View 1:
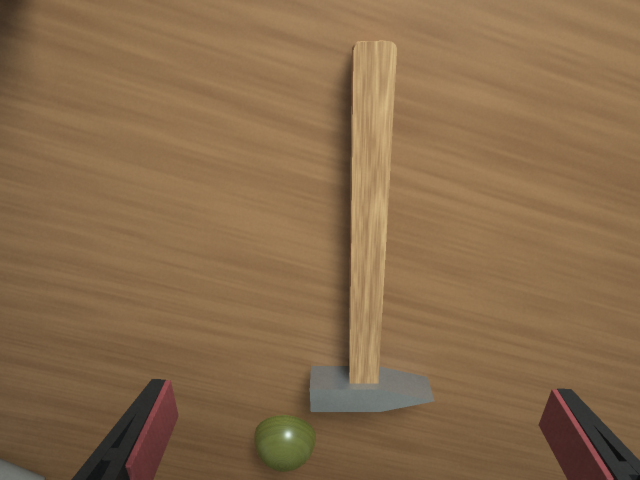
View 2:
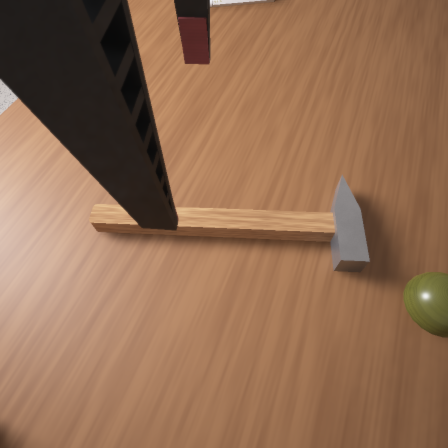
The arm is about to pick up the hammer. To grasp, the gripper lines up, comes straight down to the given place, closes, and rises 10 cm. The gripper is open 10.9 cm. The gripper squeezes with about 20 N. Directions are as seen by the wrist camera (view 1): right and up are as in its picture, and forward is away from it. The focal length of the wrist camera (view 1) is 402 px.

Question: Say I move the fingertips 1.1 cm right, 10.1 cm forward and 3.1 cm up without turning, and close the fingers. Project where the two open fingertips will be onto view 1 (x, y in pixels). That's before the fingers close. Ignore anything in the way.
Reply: (260, 270) and (460, 273)

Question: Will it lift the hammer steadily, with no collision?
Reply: No.
